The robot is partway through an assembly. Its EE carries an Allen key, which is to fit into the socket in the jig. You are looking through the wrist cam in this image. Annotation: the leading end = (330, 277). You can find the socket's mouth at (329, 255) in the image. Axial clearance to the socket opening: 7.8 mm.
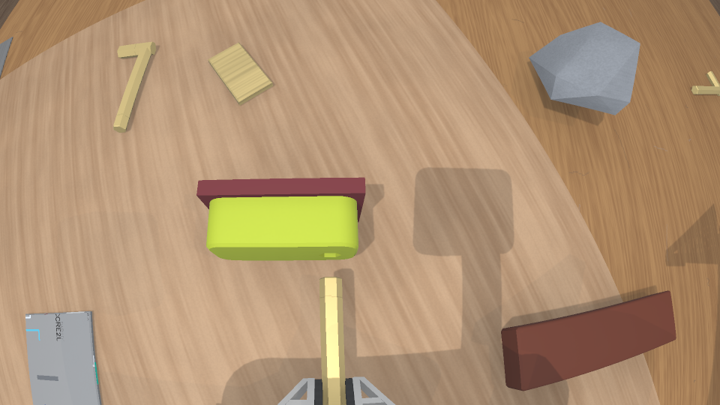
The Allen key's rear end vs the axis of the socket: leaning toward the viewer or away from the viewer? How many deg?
0 deg
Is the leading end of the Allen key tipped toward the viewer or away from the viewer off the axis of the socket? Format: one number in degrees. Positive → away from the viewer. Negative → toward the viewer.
0
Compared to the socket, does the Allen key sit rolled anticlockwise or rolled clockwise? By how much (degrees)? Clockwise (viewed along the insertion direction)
0 deg
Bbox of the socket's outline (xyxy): [319, 253, 340, 257]
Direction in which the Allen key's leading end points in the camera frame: [-0.04, -0.94, 0.34]
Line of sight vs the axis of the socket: 78 deg
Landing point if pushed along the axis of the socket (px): (330, 255)
